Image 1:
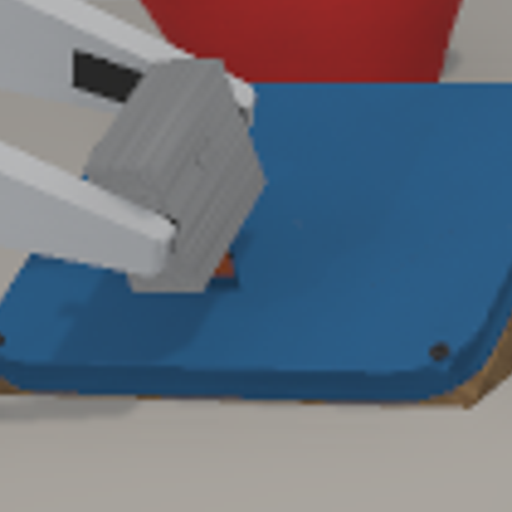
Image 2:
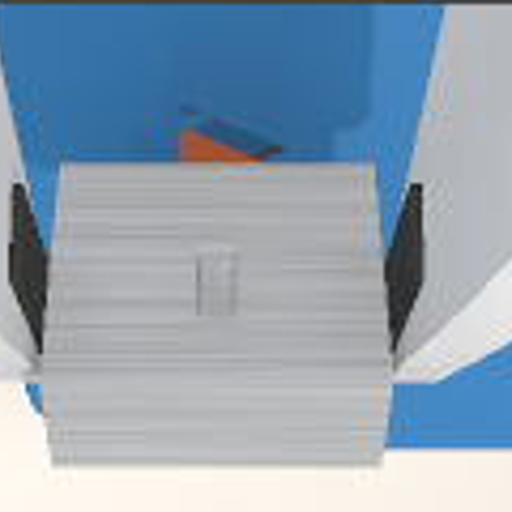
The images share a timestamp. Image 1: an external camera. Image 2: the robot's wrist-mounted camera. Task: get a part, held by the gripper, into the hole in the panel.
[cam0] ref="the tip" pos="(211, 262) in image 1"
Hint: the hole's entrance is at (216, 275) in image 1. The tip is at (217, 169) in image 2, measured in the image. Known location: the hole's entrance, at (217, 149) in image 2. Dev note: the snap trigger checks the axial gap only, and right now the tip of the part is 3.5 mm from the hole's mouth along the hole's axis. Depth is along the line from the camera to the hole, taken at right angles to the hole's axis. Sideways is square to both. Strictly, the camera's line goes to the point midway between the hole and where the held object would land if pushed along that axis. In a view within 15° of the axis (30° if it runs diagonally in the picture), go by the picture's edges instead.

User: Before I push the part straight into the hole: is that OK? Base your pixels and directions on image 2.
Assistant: Yes. It's lined up and straight, so push it straight in.
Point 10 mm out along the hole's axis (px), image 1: (201, 237)
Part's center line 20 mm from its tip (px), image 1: (181, 184)
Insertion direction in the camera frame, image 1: [0.18, 0.75, 0.63]
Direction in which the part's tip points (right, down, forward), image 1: [0.18, 0.75, 0.64]
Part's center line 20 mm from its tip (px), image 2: (216, 295)
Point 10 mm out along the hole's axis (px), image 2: (217, 208)
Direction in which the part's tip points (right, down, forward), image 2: [0.00, -0.78, 0.63]
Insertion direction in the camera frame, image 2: [0.00, -0.78, 0.63]
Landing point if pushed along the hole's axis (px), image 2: (217, 149)
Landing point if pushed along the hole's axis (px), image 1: (216, 275)
